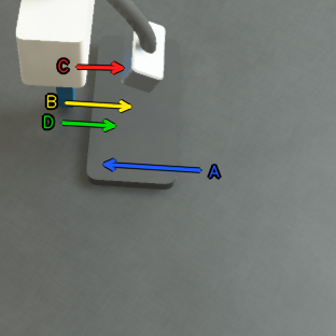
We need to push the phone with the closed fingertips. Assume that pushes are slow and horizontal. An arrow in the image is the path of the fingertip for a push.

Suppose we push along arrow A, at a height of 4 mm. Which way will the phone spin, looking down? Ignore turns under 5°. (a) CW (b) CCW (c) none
a
